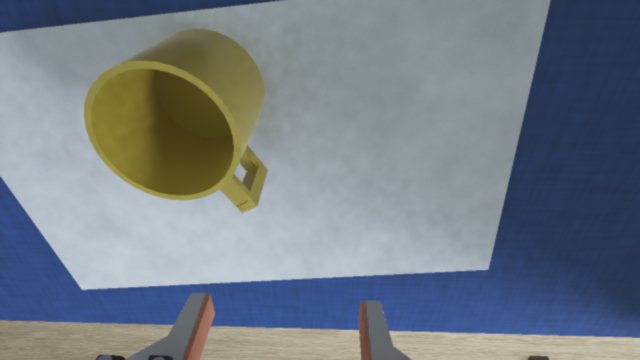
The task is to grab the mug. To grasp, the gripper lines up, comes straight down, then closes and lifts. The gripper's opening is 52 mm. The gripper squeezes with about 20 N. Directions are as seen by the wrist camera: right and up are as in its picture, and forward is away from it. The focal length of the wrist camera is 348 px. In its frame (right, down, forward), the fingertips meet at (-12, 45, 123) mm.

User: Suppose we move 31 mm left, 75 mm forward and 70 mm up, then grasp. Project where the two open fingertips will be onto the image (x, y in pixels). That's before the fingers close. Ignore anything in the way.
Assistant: (198, 133) and (289, 137)

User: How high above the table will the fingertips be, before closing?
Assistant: 59 mm

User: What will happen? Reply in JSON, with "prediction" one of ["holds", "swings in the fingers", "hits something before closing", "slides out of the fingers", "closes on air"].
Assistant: {"prediction": "holds"}

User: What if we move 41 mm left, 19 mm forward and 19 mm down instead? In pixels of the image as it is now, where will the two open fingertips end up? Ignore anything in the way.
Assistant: (127, 332) and (254, 338)

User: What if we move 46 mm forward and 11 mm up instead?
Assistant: (242, 248) and (348, 252)
